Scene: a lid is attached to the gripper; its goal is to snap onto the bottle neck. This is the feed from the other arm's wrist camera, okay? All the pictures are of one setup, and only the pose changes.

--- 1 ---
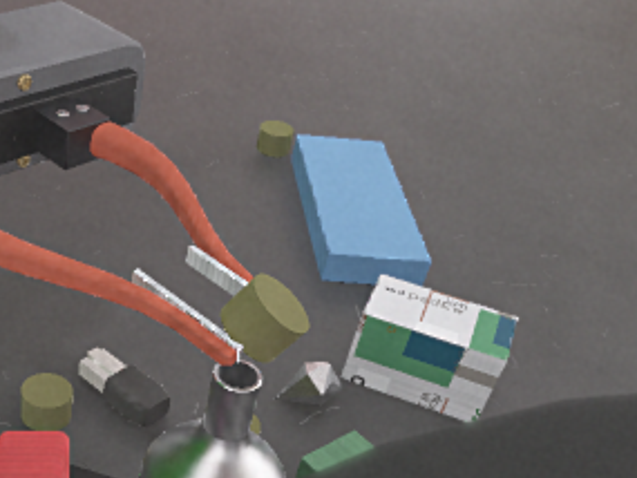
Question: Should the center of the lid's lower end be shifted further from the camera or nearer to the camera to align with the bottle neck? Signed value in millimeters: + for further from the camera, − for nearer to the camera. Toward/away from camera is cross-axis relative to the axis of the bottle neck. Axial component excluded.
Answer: +0.1
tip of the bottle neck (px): (237, 374)

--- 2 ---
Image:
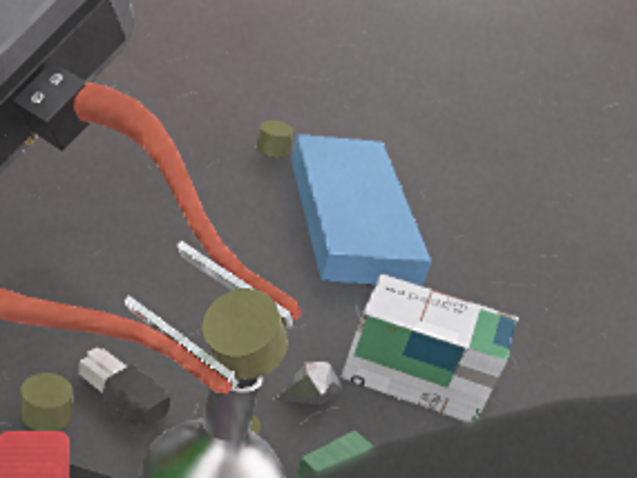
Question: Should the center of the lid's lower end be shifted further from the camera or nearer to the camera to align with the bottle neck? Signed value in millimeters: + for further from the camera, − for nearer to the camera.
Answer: +3.7
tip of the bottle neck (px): (237, 374)

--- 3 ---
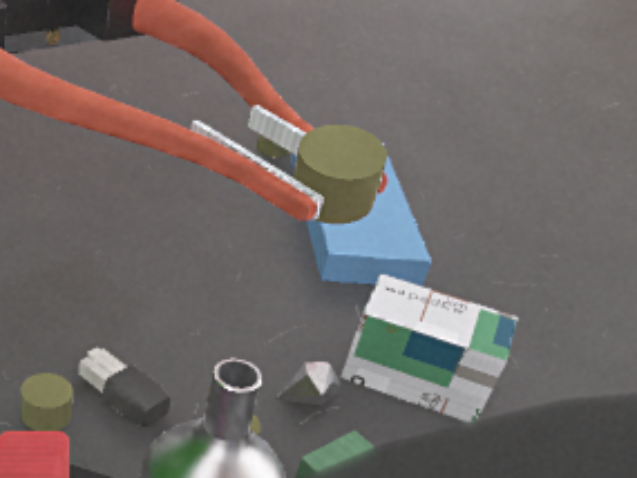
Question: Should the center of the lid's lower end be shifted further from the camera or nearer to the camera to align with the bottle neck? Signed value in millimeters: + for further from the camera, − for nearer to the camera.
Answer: -3.7
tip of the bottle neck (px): (237, 374)

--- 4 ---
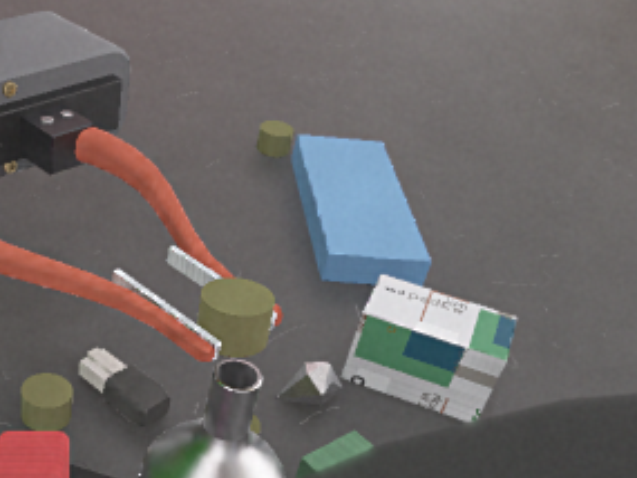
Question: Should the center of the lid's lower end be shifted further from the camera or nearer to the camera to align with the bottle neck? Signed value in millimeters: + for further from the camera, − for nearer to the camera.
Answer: -2.4
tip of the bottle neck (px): (237, 374)

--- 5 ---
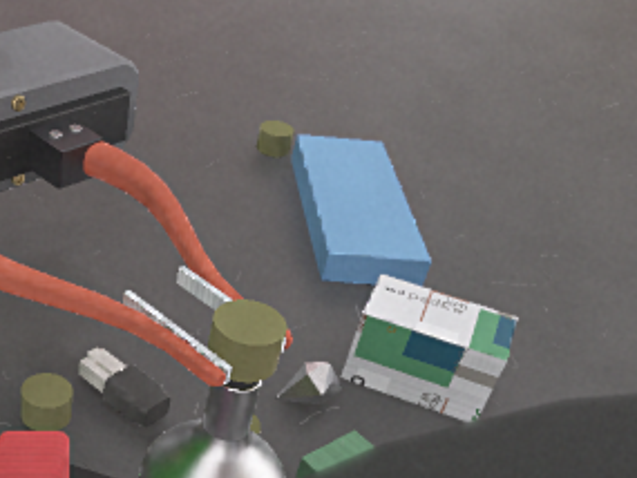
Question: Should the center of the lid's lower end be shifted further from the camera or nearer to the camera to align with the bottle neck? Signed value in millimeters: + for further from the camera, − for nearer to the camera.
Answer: 0.0
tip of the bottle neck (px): (237, 374)

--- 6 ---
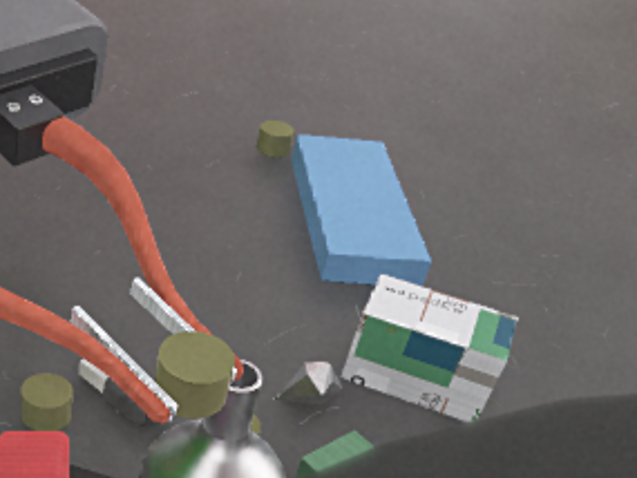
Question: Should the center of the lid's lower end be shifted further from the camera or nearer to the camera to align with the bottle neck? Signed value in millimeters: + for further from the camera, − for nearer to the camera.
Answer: +13.4
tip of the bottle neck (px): (237, 374)

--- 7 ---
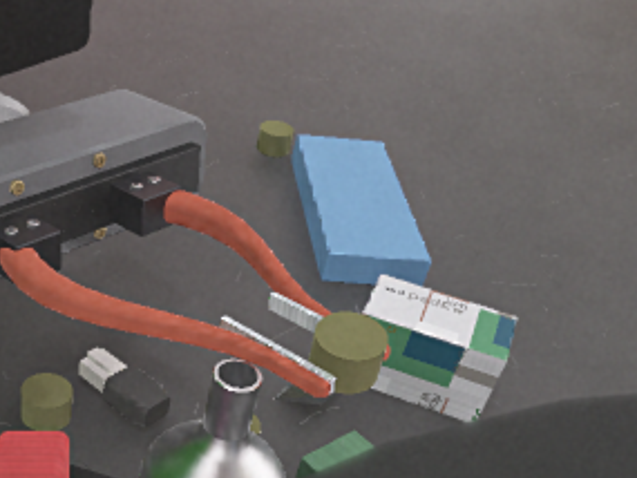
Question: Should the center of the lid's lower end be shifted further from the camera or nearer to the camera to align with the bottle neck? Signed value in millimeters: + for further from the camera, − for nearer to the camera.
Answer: -11.6
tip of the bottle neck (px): (237, 374)

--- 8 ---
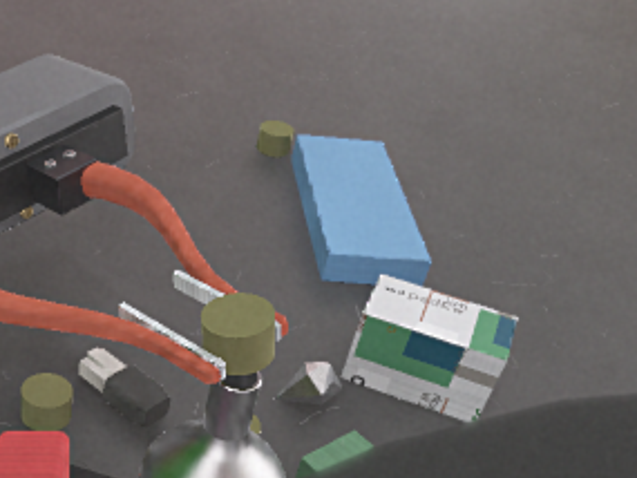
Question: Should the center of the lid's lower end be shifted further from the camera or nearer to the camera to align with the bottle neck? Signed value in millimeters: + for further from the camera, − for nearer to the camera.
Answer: -1.3
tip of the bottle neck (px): (237, 374)
